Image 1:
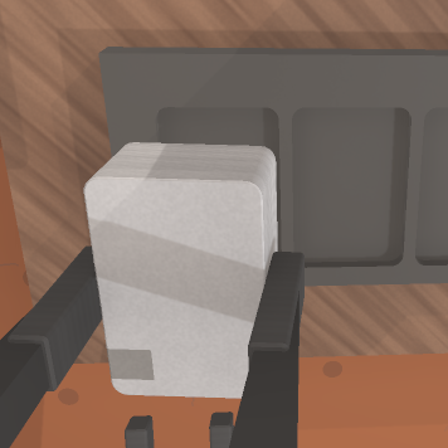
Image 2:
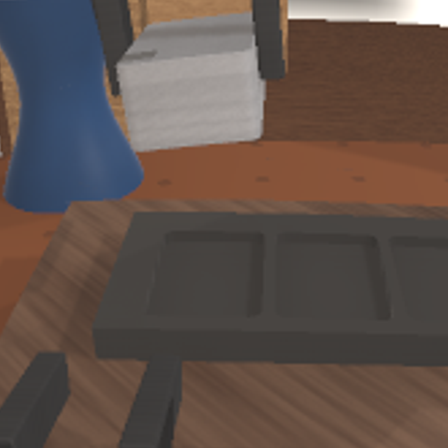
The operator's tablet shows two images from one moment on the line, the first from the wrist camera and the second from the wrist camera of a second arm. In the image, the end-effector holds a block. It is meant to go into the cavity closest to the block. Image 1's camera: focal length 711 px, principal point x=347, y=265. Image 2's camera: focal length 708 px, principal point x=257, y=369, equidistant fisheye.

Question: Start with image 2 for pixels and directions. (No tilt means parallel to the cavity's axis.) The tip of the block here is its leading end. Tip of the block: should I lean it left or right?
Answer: Left.

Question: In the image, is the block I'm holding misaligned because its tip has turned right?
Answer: Yes

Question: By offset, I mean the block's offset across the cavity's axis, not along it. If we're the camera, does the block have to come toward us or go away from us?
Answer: toward us
